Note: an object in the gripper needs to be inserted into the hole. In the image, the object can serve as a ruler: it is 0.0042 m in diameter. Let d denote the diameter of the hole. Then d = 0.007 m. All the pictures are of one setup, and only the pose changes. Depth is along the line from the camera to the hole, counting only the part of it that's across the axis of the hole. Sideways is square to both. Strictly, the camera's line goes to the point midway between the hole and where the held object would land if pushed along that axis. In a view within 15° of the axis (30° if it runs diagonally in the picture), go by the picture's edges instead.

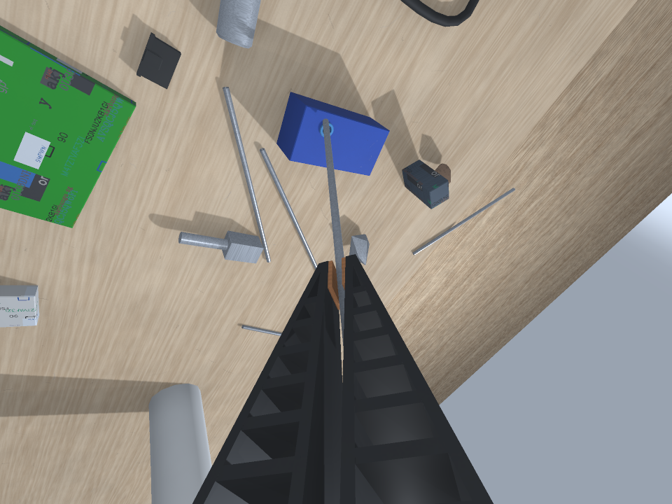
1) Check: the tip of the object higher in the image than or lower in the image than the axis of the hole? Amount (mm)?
3.8 mm higher

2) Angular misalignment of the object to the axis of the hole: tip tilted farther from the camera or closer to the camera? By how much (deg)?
9° farther

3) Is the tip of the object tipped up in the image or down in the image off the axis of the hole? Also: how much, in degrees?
20° up
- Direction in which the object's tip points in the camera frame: [-0.07, -0.77, 0.63]

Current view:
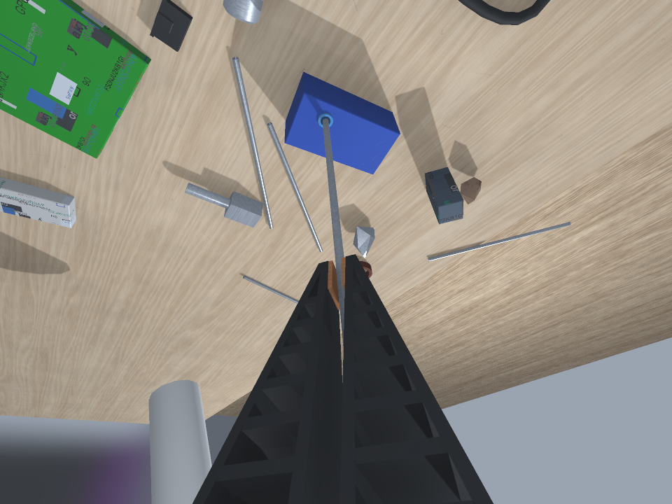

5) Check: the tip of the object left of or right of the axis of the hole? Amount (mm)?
0.0 mm

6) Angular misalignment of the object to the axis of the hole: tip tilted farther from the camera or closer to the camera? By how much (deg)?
0°

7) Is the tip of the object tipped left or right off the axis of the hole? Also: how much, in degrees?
0°
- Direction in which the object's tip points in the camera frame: [-0.07, -0.77, 0.63]

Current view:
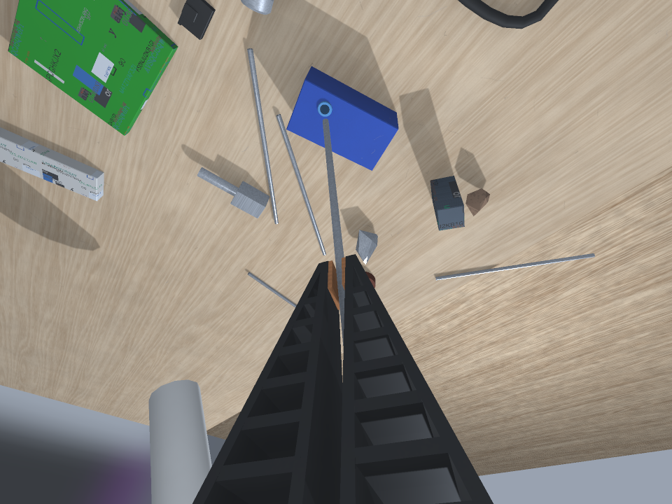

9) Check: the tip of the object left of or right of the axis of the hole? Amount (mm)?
2.8 mm right

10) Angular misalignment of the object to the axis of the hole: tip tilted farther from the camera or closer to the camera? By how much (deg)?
4° closer

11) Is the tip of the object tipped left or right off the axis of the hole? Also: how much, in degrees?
11° left
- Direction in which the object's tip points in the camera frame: [-0.07, -0.77, 0.63]

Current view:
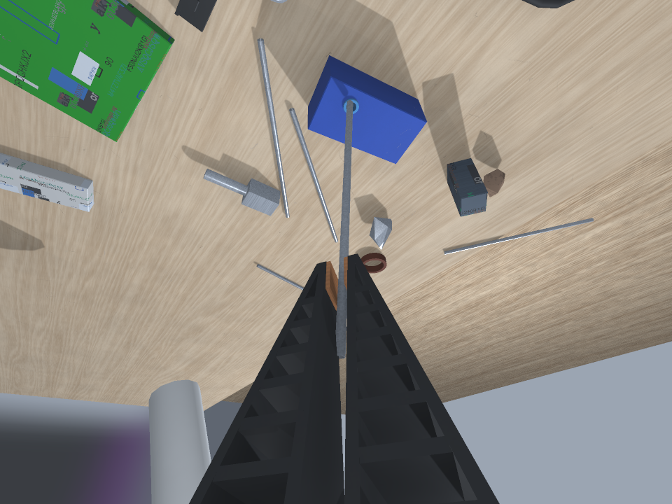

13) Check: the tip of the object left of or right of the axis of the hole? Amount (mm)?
0.5 mm left

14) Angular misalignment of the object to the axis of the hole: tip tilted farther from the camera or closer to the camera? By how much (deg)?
3° closer

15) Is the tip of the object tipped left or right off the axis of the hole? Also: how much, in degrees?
6° right
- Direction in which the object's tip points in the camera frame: [0.05, -0.83, 0.55]

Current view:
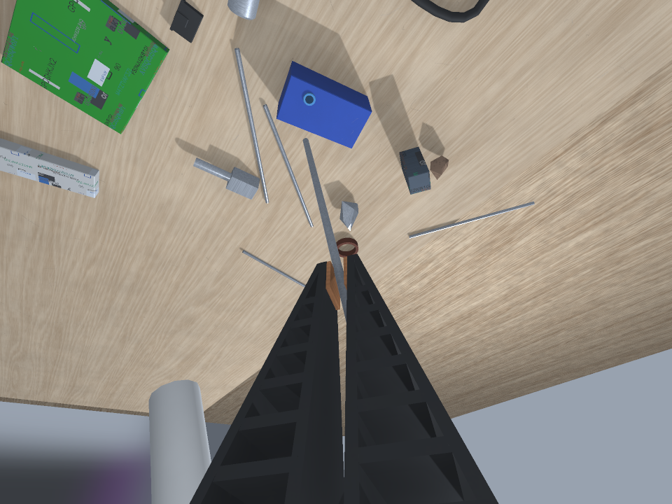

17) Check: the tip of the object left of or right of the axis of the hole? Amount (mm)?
3.1 mm left

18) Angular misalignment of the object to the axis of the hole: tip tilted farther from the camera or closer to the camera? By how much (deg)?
4° farther

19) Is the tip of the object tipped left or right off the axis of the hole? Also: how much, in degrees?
7° left
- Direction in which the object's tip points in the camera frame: [-0.18, -0.69, 0.70]

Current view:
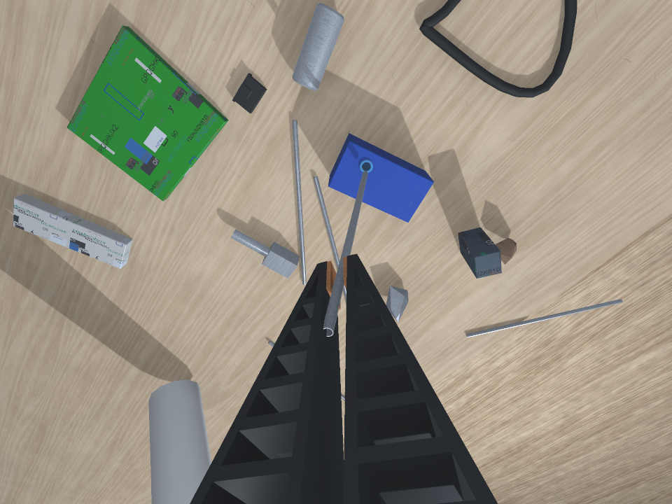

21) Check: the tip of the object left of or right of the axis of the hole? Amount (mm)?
1.9 mm left

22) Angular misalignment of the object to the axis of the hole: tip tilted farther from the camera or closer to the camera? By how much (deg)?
1° closer

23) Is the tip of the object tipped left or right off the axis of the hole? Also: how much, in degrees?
8° right
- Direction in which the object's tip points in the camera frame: [0.15, -0.53, 0.83]
